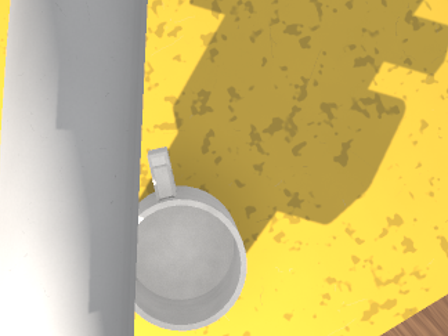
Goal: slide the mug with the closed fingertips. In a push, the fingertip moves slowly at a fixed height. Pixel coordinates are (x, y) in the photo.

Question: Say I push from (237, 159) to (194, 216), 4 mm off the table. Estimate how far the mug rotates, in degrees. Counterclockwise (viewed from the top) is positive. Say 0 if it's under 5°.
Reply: 0
